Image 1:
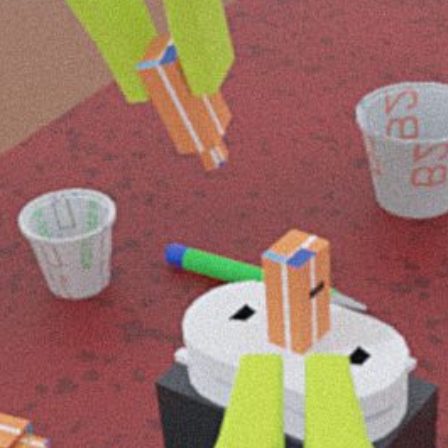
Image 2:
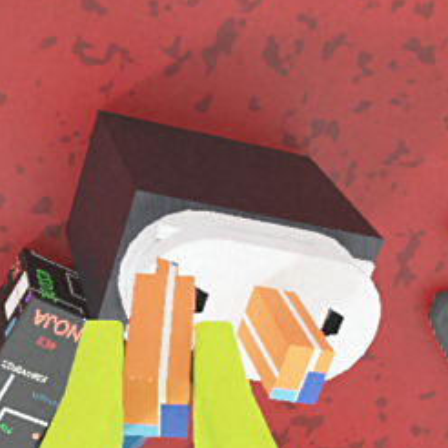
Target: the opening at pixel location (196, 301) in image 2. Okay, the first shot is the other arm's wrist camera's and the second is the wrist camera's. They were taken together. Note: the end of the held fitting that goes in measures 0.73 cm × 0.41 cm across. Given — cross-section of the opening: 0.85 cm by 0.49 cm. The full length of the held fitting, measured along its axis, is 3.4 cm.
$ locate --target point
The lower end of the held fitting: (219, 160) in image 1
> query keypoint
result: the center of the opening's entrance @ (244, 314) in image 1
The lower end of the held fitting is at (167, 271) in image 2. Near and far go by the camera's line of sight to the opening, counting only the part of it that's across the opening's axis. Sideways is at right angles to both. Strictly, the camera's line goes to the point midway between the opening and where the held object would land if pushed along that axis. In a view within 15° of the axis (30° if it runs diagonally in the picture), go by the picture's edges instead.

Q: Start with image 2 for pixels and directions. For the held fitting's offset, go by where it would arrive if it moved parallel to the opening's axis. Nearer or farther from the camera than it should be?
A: nearer
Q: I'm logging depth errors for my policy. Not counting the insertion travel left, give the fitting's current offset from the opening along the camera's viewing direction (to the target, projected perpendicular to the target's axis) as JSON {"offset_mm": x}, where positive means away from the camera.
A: {"offset_mm": -27.2}
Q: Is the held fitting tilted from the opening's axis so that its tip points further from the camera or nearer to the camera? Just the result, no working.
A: nearer
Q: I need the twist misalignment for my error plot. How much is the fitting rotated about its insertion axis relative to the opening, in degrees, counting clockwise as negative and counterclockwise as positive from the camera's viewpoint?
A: 17.1°
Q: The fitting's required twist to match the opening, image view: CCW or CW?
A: CW
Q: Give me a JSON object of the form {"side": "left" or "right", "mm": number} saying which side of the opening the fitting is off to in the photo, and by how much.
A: {"side": "left", "mm": 2.5}
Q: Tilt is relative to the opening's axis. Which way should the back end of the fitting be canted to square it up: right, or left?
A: It should be canted right.
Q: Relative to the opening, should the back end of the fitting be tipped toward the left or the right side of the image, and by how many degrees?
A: Toward the right side, 18.5 degrees
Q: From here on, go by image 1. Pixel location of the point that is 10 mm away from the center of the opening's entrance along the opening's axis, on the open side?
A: (241, 282)
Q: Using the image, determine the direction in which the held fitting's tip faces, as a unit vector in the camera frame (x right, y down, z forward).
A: [0.34, 0.66, 0.67]
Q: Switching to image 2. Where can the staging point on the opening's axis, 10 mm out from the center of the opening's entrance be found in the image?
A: (207, 324)
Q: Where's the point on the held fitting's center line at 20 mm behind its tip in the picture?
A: (160, 346)
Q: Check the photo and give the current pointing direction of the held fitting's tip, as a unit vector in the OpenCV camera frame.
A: [0.06, -0.67, 0.74]
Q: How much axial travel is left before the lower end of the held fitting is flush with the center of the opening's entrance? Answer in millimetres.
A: 29.2 mm
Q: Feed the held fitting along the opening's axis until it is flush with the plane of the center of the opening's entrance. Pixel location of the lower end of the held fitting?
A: (137, 206)
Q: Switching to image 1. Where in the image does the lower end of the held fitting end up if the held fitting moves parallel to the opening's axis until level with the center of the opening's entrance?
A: (227, 255)
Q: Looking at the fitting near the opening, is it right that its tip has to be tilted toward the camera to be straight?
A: Yes
